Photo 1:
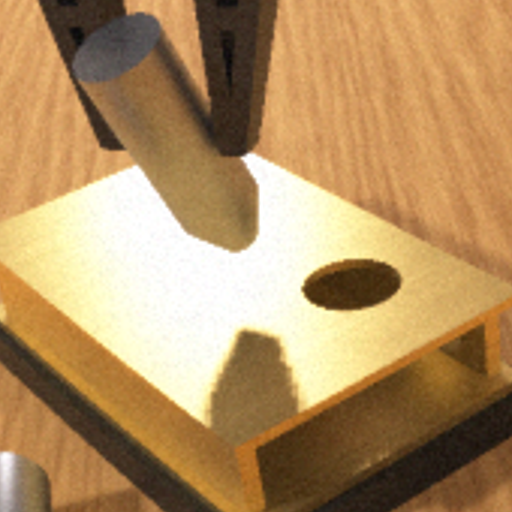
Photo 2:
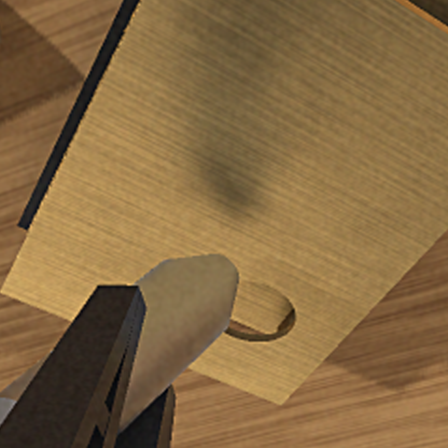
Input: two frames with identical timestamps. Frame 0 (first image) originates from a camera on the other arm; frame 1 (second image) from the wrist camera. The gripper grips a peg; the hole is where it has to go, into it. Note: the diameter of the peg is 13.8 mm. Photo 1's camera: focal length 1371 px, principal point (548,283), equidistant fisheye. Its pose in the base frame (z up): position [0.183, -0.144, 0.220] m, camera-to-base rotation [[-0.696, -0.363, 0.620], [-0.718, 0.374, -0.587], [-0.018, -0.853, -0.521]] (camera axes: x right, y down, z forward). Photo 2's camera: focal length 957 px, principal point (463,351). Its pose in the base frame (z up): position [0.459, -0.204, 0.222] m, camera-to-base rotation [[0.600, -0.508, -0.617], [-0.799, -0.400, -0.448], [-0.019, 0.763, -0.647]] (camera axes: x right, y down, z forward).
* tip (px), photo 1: (241,237)
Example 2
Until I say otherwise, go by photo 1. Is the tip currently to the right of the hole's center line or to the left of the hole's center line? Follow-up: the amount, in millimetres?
16.3 mm left
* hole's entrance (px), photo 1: (351,284)
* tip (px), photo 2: (222,271)
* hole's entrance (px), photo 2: (250,312)
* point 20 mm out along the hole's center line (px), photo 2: (230,403)
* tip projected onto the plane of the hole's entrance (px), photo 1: (247,277)
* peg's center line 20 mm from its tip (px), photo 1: (185,153)
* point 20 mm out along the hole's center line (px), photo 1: (339,170)
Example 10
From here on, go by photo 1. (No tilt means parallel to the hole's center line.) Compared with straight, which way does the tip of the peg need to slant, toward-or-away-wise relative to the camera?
Toward the camera
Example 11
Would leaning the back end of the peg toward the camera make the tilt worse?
Yes
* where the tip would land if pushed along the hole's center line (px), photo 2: (230,238)
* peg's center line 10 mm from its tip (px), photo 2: (184,305)
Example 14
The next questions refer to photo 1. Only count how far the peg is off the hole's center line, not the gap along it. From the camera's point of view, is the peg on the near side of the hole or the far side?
The far side.
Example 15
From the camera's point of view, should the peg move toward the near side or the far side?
Toward the near side.
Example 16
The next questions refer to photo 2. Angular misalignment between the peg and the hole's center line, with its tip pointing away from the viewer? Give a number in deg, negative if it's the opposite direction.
+4
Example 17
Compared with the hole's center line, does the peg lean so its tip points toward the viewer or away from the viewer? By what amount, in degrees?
4° away
